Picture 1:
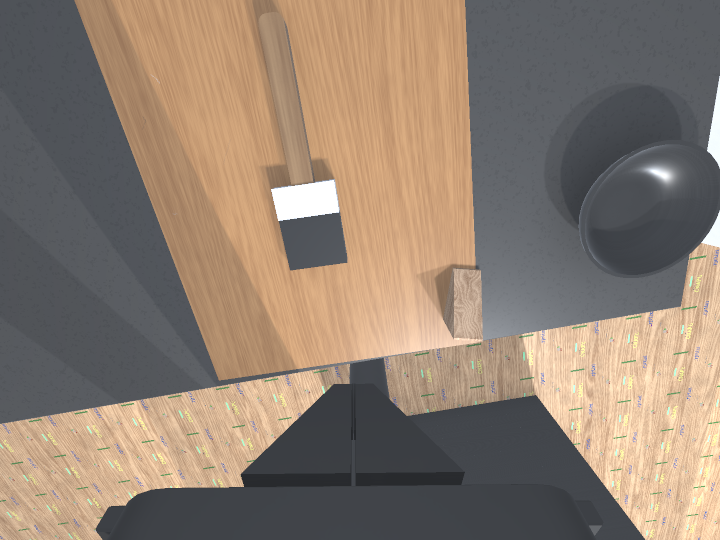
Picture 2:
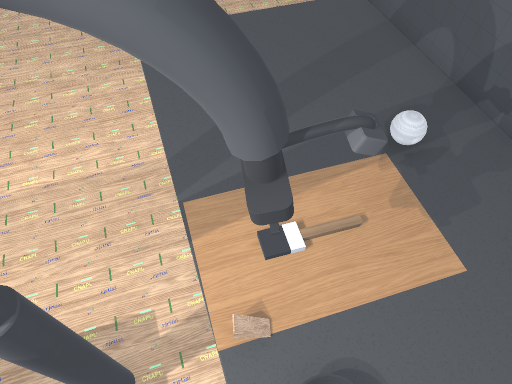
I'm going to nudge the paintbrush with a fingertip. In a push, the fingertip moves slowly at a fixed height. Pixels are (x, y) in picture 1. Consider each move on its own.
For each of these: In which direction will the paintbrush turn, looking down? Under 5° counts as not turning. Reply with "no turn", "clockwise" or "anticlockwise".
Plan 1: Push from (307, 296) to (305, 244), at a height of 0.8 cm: no turn
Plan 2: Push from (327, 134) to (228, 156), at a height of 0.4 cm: anticlockwise
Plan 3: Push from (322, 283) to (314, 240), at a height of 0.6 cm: no turn
